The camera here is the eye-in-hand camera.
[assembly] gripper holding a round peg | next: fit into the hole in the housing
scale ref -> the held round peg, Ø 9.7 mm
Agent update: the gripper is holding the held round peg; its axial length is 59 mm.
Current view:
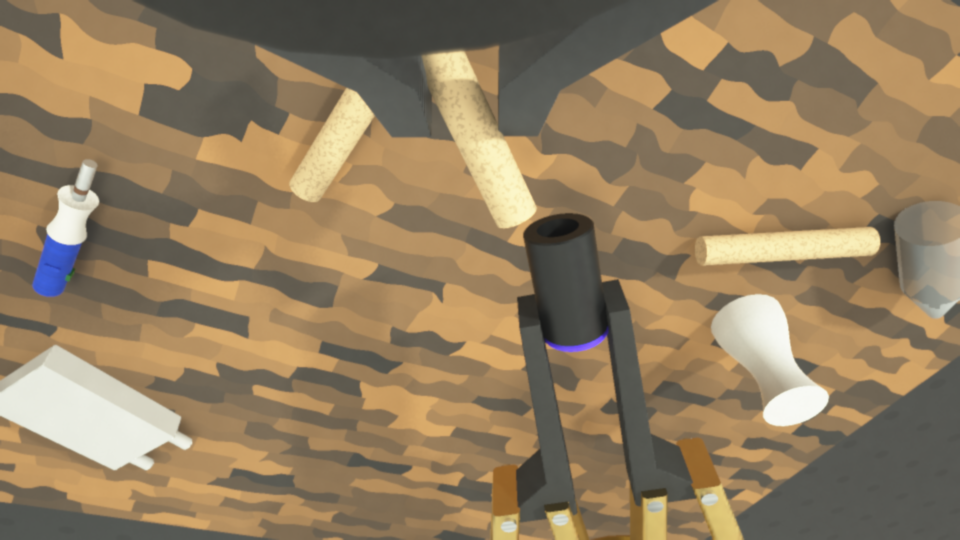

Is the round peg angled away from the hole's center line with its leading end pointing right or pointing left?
Right
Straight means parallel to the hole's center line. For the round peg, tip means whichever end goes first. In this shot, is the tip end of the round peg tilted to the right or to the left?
It's tilted to the right.
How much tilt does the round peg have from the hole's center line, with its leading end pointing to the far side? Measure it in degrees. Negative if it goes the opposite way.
0
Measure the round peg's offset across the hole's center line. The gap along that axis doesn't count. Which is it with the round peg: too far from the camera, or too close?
Too close to the camera, 5.3 mm.
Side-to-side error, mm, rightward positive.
-8.8 mm
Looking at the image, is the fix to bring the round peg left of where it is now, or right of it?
The fix is to bring it right.
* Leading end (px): [516, 216]
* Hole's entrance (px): [557, 227]
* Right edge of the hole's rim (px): [578, 223]
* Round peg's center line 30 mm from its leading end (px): [457, 93]
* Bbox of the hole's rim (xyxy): [536, 218, 579, 237]
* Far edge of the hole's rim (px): [555, 219]
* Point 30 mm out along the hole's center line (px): [536, 102]
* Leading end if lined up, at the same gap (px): [553, 200]
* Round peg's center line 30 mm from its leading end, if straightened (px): [489, 82]
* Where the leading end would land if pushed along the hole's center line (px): [522, 244]
